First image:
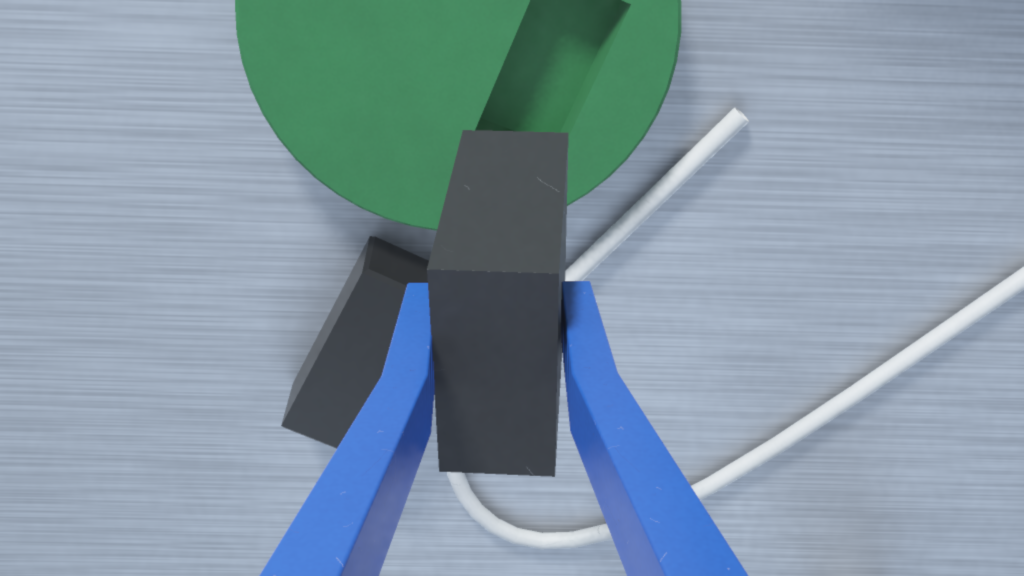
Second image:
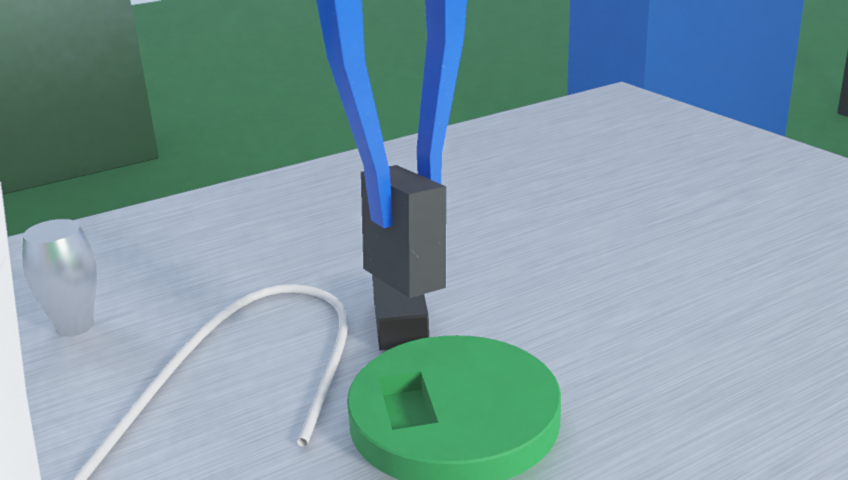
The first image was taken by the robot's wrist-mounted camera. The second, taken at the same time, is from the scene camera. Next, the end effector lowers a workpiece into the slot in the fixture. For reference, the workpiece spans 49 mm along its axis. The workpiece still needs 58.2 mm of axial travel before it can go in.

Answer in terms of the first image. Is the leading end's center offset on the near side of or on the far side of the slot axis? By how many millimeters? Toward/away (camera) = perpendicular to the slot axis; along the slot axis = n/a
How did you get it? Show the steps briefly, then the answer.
The first image: leading end at (516, 226), slot at (550, 69)
The second image: leading end at (403, 278), slot at (407, 399)
Let g be the gap along the axis, d the offset away from the first image's camera, and s the offset to the right in the first image
s ≈ -10.3 mm
In the first image it looks 28.7 mm out along the axis: 0.32 g + 0.95 d + 0.06 s = 28.7
In the second image it looks 55.9 mm out along the axis: 0.81 g + 0.48 d - 0.35 s = 55.9
Solving: g = 57.8 mm, d = 11.4 mm
=> 11.4 mm to the far side
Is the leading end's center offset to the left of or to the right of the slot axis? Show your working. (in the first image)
Leading end at (516, 226), slot at (550, 69)
Gap along the axis ≈ 58.2 mm
Pushed straight in, it lands at (511, 118)
Its miss has a component of 43.0 px left
Scale that way ≈ 4.18 px/mm
Offset = 43.0 / 4.18 = 10.3 mm
=> Left
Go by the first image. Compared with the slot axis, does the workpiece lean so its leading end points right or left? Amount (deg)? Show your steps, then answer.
Leading end at (516, 226)
30 mm back along its center line: (504, 312)
If it were straight, that would be at (519, 303)
The difference has a component of 16.2 px left
At about 5.78 px/mm, that's 16.2 / 5.78 = 2.8 mm
Its back end leans asin(2.8 / 30) = 5° that way, so its leading end points right
=> 5° right
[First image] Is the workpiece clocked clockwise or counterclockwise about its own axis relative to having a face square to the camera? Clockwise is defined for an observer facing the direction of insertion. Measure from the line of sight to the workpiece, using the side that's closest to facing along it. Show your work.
Across its leading end, its midline runs from (466, 224) to (566, 227)
Square to the camera, that would run from (466, 219) to (565, 233)
So it's rolled about 7° counterclockwise
=> Counterclockwise
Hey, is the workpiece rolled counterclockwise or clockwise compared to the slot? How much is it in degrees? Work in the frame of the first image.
23° counterclockwise
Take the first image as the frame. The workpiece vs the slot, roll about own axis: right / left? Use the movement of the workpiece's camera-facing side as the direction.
Left
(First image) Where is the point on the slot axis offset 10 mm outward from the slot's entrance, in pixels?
(552, 84)
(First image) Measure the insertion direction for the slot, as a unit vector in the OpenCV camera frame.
[-0.02, -0.50, 0.87]
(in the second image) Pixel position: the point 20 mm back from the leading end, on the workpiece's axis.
(403, 238)
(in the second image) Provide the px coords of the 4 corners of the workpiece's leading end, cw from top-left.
(363, 269), (397, 260), (445, 288), (409, 298)
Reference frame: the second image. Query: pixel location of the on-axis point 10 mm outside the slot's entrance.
(406, 382)
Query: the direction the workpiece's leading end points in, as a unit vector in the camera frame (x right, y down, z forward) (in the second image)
[0.00, 0.93, 0.36]
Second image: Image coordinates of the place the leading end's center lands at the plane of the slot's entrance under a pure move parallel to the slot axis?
(409, 380)
